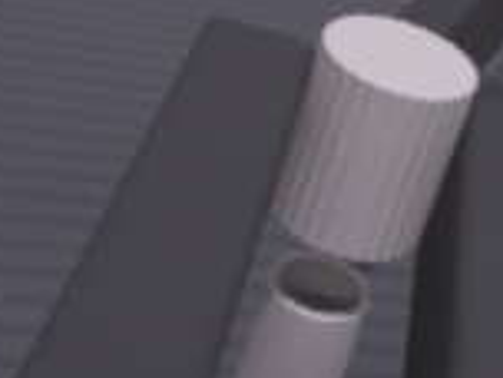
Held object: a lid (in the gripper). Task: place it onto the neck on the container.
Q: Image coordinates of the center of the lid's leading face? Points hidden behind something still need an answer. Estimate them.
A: (346, 211)

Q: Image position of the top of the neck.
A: (320, 284)

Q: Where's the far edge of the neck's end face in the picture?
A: (330, 255)

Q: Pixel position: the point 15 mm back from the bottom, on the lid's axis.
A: (387, 95)

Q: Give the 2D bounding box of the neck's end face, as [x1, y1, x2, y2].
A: [269, 251, 370, 320]

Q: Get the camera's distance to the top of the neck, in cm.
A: 15.7 cm

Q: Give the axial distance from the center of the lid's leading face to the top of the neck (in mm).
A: 9.6 mm

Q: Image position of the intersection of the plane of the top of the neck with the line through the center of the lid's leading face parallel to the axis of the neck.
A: (321, 282)

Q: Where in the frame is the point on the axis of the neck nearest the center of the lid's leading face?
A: (345, 213)

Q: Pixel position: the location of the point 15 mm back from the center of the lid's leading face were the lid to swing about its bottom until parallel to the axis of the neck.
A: (387, 95)

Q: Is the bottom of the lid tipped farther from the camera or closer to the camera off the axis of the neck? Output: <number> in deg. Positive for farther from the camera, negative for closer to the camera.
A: 0

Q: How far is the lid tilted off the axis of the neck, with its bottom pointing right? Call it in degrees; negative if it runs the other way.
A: 0
